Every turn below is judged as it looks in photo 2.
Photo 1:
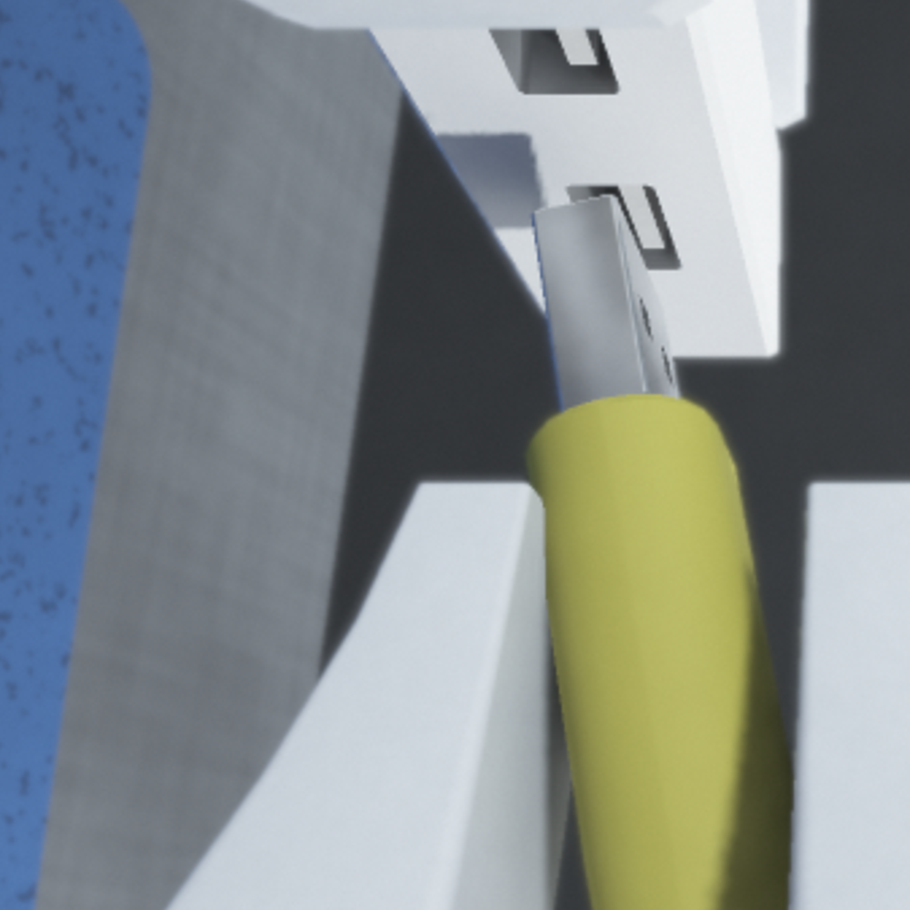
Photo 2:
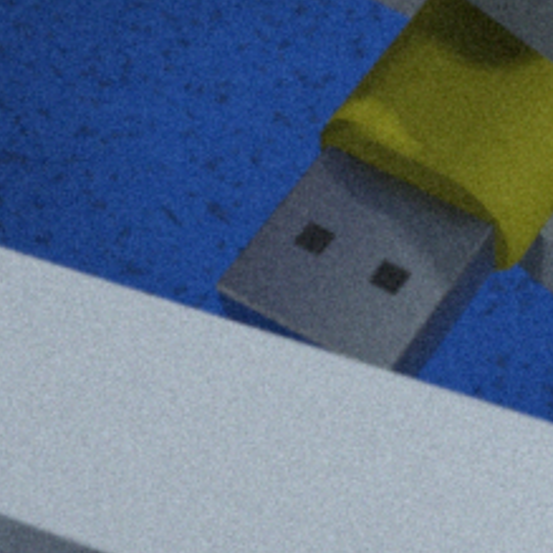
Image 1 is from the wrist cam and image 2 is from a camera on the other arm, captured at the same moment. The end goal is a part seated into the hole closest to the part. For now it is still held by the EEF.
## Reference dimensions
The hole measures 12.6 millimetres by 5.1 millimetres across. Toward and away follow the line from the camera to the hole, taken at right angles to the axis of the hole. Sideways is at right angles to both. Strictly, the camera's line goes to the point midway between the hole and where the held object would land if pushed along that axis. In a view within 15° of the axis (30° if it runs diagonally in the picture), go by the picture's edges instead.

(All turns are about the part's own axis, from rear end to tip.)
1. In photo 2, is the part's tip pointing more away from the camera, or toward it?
toward

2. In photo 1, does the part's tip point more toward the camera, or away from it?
away

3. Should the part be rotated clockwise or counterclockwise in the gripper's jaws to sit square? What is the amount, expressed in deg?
4° counterclockwise

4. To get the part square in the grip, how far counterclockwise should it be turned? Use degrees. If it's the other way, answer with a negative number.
+4
